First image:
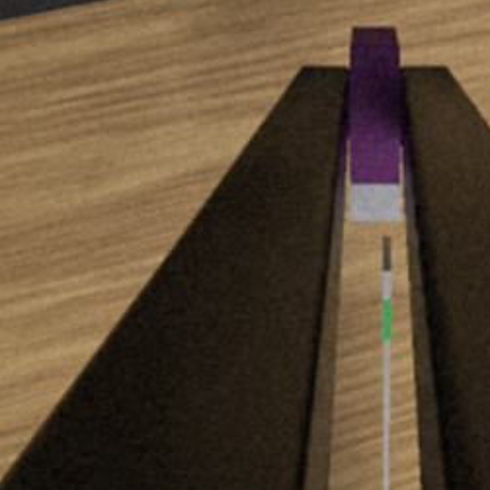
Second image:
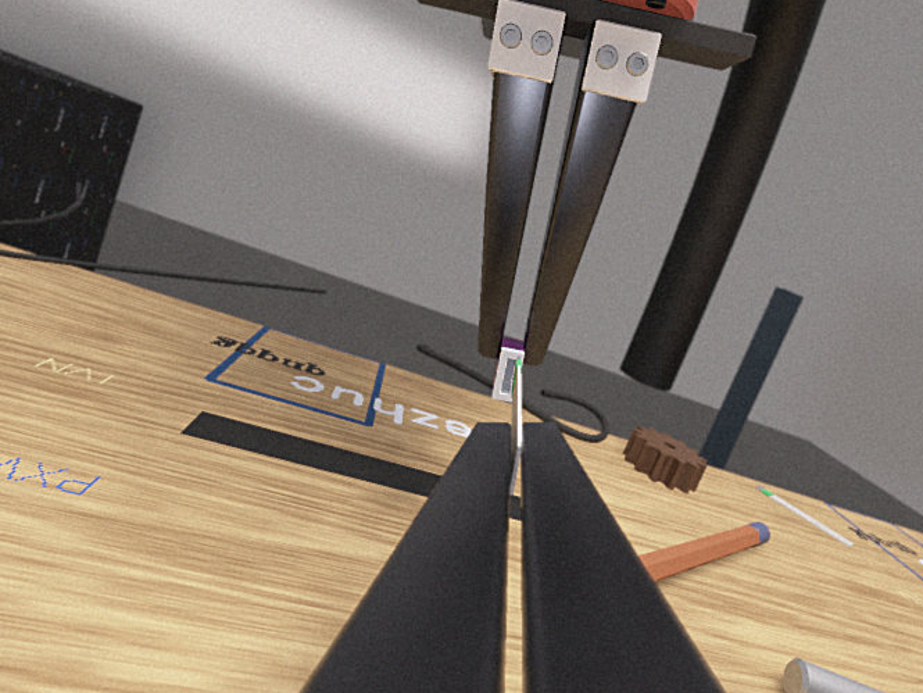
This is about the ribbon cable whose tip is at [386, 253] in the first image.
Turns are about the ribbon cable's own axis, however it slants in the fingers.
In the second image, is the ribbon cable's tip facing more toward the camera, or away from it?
away
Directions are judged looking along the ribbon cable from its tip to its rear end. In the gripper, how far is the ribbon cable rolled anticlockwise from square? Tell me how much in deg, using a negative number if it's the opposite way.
9
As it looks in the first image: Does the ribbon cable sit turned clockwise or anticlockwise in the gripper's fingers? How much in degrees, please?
9° anticlockwise
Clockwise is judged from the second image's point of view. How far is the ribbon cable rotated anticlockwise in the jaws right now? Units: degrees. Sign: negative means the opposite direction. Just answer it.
-9
